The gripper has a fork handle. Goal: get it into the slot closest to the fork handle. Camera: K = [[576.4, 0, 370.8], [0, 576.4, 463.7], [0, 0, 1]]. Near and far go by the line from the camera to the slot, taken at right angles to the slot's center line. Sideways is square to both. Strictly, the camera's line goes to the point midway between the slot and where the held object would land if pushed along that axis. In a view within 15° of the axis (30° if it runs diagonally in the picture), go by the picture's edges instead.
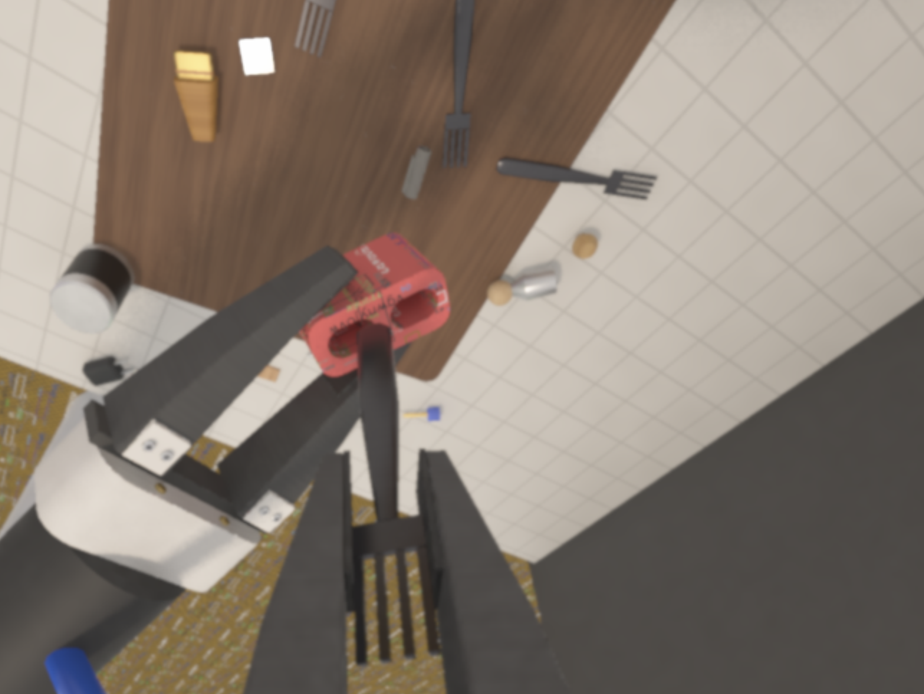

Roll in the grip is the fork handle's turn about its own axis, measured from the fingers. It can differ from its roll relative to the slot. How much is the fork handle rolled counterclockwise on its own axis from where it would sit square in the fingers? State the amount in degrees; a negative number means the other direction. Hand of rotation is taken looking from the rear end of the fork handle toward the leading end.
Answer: 13

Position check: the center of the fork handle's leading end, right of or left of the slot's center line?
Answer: Right

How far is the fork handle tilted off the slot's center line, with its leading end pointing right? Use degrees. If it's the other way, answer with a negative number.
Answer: 18

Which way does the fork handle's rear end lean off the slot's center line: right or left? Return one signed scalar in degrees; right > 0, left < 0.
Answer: -18

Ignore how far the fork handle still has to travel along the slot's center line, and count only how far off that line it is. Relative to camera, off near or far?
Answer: Near

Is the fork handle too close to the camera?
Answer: Yes.

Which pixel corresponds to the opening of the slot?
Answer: (352, 338)

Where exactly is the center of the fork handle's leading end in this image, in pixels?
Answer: (373, 327)

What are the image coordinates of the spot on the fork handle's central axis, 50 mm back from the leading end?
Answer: (379, 415)

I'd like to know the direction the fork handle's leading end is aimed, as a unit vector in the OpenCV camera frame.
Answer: [-0.04, -0.71, 0.70]

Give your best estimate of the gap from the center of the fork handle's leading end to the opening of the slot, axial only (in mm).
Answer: 5.4 mm

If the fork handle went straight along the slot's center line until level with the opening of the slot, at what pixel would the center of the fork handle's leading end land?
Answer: (368, 321)
